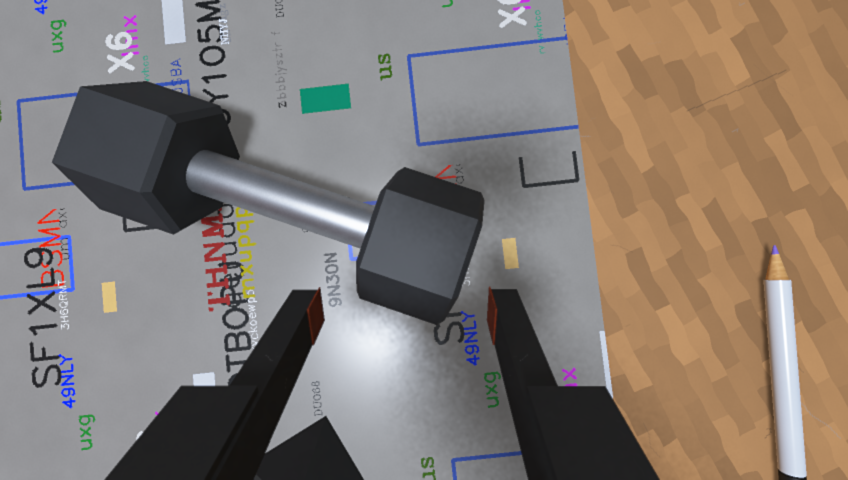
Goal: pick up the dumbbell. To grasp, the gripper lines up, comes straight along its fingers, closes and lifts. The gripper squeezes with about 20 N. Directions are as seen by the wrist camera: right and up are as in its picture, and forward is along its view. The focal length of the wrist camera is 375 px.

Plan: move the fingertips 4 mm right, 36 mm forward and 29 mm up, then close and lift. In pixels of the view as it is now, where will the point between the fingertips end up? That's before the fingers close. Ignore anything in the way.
[416, 233]

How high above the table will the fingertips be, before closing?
46 mm

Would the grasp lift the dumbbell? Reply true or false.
false
